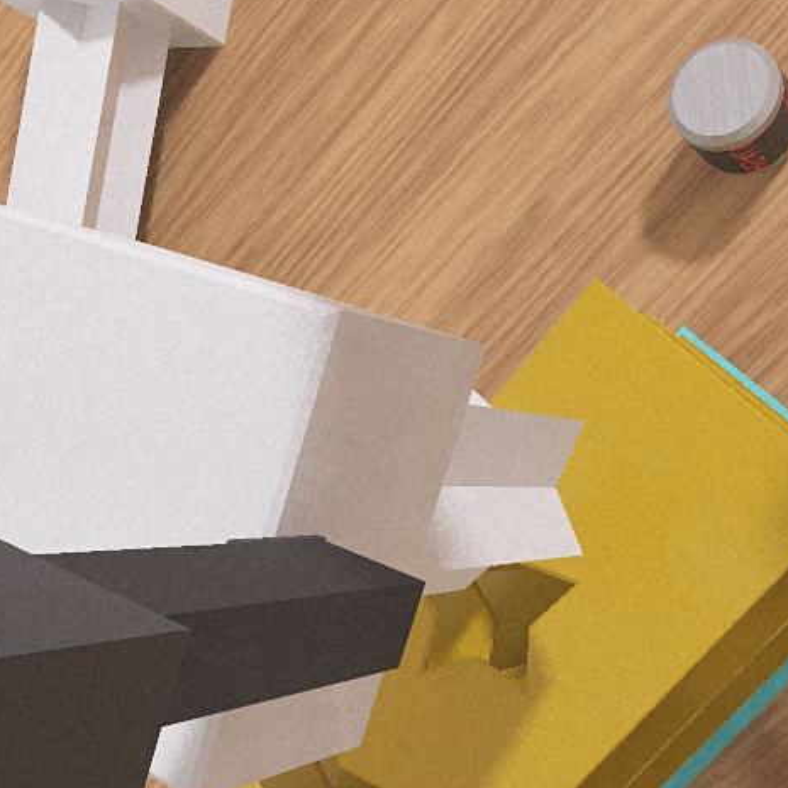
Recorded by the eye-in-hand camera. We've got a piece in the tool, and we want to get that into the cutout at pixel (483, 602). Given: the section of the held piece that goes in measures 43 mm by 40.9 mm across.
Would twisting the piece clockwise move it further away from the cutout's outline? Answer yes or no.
No

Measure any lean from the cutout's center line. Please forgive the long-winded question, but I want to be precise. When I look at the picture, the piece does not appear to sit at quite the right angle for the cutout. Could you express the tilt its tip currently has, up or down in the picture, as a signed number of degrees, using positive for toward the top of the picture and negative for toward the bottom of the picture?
+6.5°

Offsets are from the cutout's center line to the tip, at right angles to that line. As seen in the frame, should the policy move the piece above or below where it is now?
Below

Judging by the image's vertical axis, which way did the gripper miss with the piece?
Up

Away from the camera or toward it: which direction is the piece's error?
Toward the camera.

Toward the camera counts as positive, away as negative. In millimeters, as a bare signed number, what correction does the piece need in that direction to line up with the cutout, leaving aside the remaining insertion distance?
-15.6

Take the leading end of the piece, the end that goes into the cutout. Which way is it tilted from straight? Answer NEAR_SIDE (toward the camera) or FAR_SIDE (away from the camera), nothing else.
FAR_SIDE
